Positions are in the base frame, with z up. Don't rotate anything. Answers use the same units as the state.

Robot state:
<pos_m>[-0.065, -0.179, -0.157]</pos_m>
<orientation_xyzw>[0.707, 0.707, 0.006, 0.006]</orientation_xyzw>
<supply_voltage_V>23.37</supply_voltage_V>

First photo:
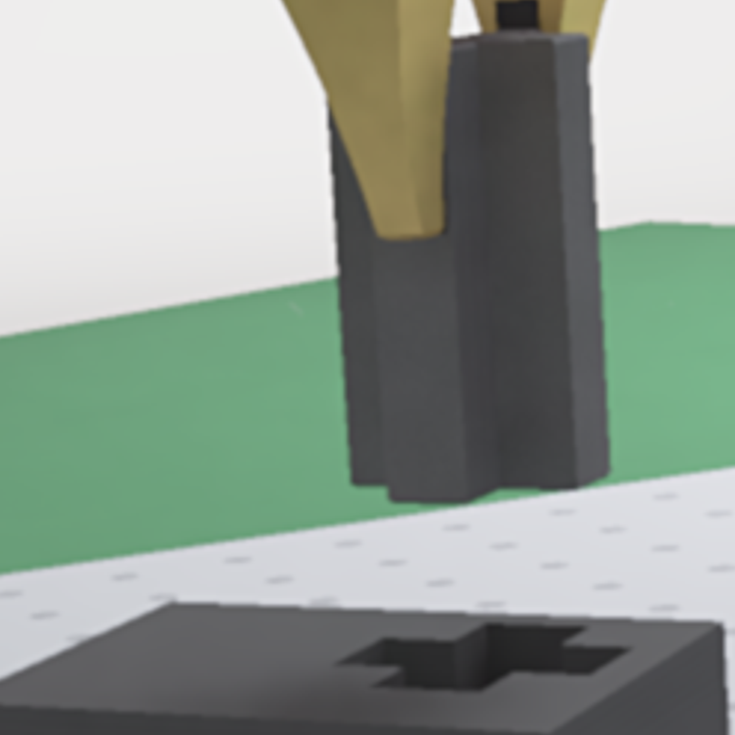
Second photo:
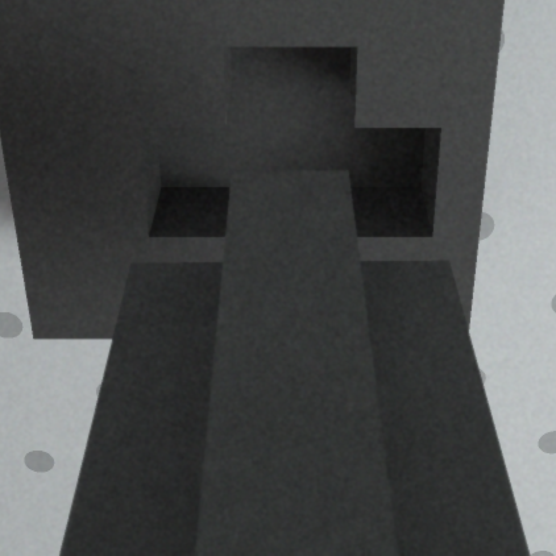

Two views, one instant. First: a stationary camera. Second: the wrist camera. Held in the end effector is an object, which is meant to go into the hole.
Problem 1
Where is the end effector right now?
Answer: [-0.065, -0.179, -0.157]

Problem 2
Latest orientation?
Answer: [0.707, 0.707, 0.006, 0.006]

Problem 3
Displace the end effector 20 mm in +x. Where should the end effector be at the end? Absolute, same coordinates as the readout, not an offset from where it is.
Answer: [-0.045, -0.179, -0.157]

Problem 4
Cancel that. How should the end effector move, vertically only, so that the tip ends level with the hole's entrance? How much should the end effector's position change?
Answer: [0.000, 0.000, -0.022]
